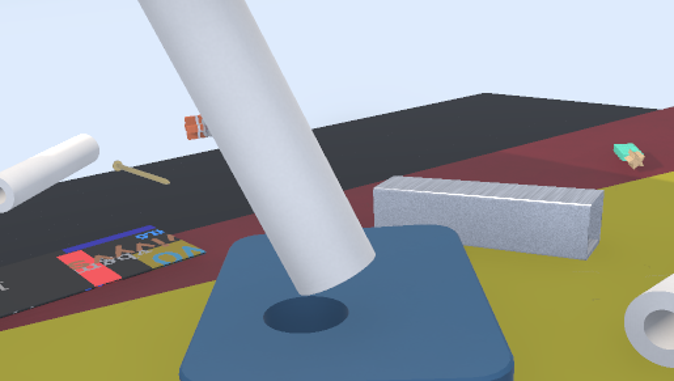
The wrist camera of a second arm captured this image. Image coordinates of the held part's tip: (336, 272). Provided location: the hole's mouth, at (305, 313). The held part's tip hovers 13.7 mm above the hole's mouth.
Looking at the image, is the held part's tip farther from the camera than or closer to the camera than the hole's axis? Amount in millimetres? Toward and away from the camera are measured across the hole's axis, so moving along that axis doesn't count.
7.6 mm closer
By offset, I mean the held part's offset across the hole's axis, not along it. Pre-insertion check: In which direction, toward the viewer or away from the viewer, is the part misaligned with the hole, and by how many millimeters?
Toward the viewer, 7.6 mm
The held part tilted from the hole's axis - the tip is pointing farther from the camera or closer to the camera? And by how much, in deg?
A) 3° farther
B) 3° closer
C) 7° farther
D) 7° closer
D
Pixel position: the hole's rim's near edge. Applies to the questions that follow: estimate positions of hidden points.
(306, 333)
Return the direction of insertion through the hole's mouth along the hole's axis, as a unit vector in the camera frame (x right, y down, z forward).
[0.11, 0.92, 0.39]
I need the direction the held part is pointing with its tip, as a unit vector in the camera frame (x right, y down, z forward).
[0.48, 0.85, 0.21]
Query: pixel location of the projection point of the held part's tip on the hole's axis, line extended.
(301, 263)
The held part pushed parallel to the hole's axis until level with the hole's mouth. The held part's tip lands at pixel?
(339, 324)
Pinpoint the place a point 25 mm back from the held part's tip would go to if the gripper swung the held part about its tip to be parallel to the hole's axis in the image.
(329, 168)
